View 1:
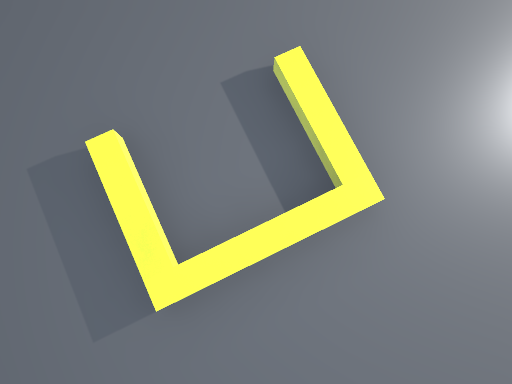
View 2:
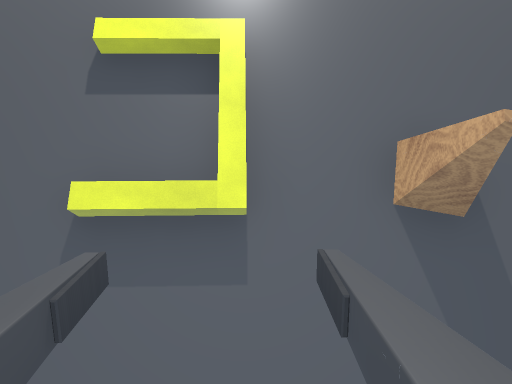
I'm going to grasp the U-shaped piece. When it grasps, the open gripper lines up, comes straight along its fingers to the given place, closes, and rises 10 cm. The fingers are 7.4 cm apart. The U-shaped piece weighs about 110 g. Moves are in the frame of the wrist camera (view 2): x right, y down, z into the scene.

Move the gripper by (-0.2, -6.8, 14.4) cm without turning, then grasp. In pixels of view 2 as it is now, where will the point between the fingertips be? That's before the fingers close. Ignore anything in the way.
(232, 135)

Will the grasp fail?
No
